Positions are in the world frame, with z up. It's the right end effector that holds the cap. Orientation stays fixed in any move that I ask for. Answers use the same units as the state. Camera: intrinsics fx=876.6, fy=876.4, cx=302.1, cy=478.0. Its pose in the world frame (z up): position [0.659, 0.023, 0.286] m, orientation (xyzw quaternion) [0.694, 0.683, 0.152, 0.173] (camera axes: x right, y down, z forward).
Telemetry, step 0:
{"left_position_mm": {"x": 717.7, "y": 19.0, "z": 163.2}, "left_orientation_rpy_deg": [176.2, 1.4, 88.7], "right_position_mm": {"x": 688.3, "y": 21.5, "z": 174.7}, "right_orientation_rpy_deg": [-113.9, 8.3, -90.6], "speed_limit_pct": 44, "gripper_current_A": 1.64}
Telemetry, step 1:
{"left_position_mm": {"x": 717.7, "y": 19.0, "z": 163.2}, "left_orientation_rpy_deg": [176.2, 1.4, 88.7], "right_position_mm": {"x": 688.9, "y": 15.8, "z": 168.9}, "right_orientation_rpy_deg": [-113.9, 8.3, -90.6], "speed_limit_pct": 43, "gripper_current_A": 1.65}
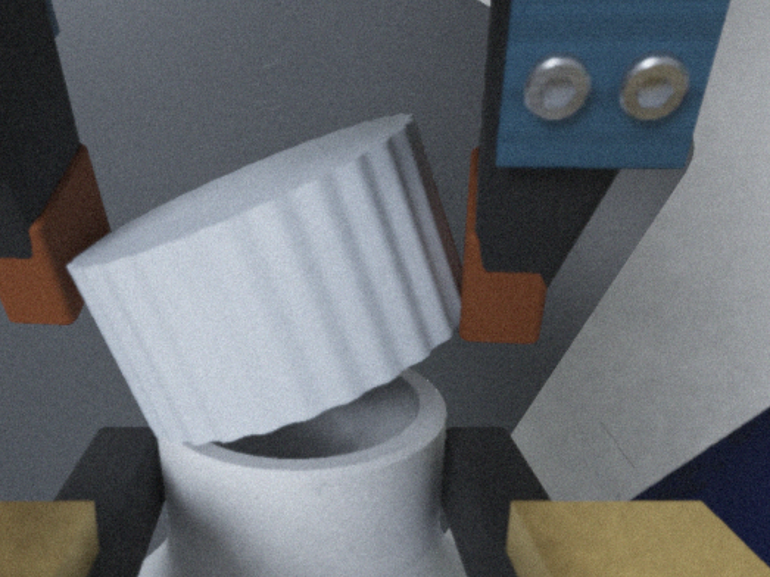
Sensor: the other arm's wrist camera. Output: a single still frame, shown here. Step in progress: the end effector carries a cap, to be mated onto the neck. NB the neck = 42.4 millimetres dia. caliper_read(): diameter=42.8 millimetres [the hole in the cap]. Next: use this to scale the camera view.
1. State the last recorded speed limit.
43%
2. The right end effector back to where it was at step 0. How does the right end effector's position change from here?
{"x": -0.6, "y": 5.7, "z": 5.8}
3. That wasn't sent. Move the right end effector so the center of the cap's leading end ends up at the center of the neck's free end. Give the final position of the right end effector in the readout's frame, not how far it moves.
{"x": 697.2, "y": 14.8, "z": 165.4}
